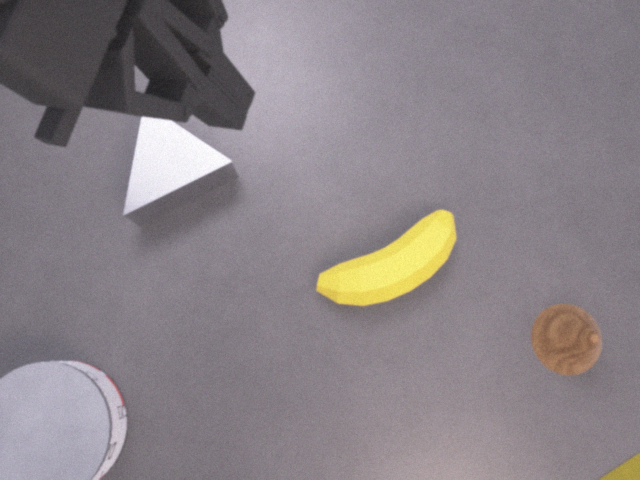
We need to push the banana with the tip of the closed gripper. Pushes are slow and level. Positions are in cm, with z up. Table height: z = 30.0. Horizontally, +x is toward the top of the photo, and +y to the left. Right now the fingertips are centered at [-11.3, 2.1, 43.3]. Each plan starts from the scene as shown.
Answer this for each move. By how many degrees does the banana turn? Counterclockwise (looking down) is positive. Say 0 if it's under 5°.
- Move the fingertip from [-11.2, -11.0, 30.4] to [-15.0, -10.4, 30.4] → -16
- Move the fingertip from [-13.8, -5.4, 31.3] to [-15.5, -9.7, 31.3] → -28
